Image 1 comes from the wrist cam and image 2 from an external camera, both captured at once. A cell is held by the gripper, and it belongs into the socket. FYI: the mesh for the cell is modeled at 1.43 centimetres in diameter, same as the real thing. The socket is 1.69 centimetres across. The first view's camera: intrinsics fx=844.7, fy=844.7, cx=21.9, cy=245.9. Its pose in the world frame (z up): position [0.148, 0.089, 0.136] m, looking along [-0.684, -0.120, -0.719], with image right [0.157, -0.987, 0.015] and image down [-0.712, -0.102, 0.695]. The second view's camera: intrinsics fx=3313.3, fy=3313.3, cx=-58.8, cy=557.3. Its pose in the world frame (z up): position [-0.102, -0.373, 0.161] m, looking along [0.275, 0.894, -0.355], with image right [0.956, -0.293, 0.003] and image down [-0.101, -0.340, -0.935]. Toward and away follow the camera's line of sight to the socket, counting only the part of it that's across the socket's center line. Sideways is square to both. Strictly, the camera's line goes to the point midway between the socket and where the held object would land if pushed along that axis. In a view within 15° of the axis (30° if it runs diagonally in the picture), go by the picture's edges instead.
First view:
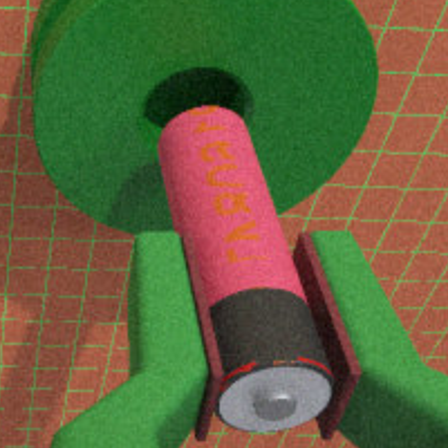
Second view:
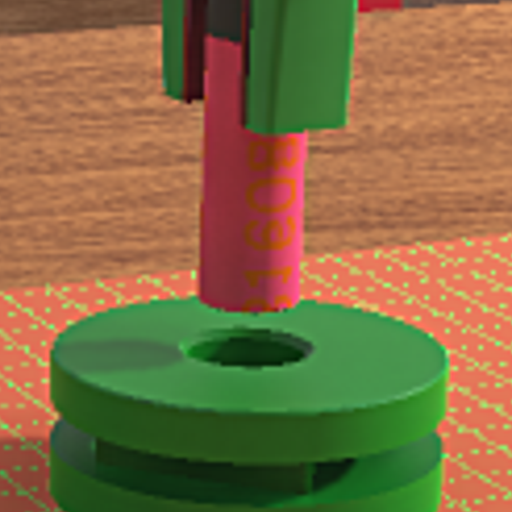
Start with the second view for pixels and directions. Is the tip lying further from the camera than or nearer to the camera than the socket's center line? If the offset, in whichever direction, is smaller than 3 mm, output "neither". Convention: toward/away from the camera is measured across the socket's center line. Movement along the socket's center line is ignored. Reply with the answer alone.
neither
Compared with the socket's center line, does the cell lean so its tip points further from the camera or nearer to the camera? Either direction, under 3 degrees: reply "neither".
neither
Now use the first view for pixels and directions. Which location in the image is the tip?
[202, 142]
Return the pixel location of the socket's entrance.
[195, 117]
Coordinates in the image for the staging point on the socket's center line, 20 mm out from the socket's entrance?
[217, 195]
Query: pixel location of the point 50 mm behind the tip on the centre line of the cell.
[274, 400]
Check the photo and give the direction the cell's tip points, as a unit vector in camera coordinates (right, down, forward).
[-0.02, -0.69, 0.72]
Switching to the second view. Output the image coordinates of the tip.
[248, 300]
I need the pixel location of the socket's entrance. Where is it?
[246, 347]
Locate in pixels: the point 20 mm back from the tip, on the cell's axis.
[253, 162]
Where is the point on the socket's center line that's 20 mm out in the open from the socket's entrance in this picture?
[251, 211]
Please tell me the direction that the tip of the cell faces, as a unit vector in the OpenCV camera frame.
[0.00, 0.93, 0.36]
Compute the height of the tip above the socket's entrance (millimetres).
7 mm
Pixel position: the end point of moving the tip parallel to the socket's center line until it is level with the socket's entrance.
[246, 347]
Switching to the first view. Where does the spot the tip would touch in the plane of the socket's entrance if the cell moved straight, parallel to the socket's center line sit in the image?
[195, 116]
